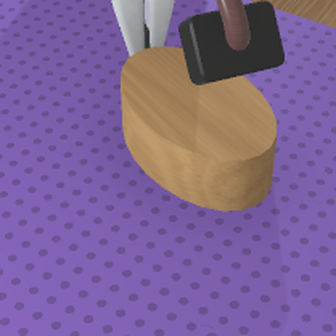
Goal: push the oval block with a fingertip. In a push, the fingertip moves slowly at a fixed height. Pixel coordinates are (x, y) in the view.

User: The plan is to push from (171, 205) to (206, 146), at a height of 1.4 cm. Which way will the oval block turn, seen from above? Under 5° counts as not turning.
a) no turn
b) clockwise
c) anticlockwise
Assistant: c
